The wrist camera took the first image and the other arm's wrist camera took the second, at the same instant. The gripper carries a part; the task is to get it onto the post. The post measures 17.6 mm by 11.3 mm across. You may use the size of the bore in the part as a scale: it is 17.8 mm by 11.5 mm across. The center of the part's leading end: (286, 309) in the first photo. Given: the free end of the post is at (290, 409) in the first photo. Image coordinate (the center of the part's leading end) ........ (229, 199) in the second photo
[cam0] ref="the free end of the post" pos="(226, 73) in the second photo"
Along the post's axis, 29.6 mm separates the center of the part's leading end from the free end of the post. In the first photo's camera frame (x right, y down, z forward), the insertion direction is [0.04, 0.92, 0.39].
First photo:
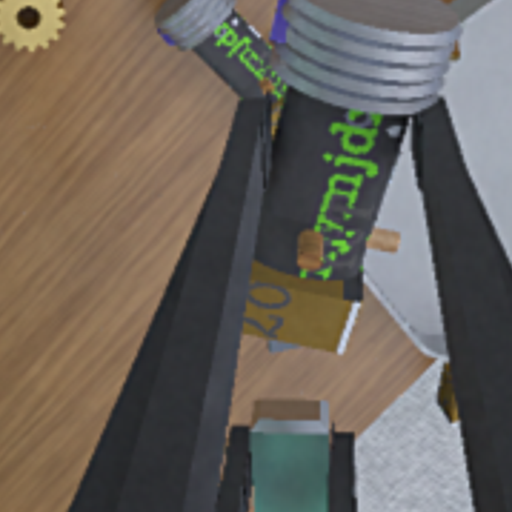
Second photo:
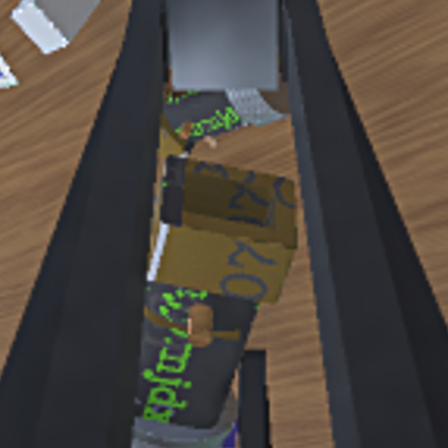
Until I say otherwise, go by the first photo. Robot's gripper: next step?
Tilt the part's tail end 13.4 degrees left and 11.8 degrees farther from the camera, pivoting on its leading end. Shift the part 4.3 mm farther from the camera. Then guide it straight on.

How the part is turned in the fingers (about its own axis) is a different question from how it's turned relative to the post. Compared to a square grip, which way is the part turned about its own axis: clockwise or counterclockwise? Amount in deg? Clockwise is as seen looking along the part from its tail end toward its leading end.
Clockwise, 1.4 degrees

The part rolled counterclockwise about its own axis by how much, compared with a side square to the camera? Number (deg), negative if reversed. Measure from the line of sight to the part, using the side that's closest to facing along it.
7.7
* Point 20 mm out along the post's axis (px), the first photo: (287, 335)
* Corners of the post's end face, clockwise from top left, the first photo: (261, 399), (320, 399), (319, 420), (259, 419)
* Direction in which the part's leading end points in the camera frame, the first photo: [-0.20, 0.80, 0.56]
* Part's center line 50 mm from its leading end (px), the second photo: (177, 370)
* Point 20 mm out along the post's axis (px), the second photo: (229, 149)
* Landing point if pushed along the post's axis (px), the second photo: (224, 92)
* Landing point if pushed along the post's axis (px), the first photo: (289, 421)
